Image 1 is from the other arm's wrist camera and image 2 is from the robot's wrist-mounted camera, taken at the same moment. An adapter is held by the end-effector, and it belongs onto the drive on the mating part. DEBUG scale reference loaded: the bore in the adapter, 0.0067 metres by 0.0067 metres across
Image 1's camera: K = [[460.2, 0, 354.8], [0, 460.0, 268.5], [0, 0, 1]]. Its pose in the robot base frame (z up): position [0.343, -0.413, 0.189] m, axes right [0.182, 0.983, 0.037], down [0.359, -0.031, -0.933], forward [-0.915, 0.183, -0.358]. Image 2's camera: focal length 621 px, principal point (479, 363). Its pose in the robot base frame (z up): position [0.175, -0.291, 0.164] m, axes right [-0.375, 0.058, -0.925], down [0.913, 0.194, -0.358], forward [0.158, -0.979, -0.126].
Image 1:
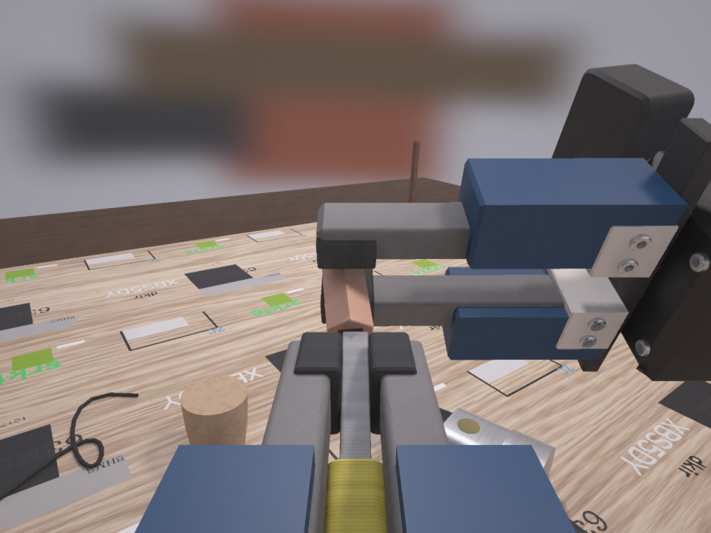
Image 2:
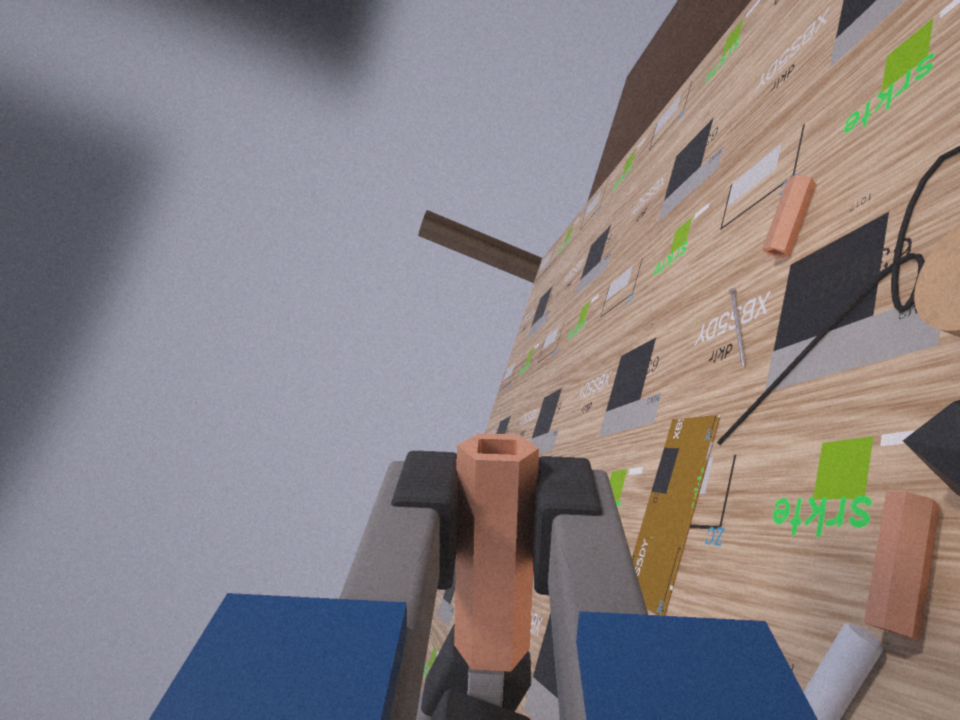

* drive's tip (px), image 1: (355, 339)
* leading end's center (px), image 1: (350, 337)
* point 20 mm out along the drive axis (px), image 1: (355, 286)
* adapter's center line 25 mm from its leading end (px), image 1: (342, 272)
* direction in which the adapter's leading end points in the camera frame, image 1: [0.10, 0.67, -0.73]
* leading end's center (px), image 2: (492, 648)
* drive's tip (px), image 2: (486, 659)
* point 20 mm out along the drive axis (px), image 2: (491, 569)
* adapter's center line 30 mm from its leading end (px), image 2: (496, 498)
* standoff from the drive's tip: 1.6 mm
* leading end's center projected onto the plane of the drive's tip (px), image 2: (491, 654)
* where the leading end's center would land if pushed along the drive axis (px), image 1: (350, 342)
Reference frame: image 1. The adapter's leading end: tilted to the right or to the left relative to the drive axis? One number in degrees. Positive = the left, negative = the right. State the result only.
-6
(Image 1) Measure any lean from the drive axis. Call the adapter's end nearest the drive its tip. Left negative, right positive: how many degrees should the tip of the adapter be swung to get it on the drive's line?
-6°
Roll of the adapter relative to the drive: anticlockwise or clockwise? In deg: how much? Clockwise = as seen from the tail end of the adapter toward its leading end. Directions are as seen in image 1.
0°
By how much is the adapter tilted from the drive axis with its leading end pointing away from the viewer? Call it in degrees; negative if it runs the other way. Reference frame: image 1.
+1
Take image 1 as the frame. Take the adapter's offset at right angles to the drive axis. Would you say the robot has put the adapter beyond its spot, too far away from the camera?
Yes
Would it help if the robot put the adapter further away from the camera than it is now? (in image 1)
No
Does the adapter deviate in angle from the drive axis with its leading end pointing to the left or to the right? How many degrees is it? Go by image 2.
right, 1°
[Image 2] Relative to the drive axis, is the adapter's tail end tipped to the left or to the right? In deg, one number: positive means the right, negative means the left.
-1
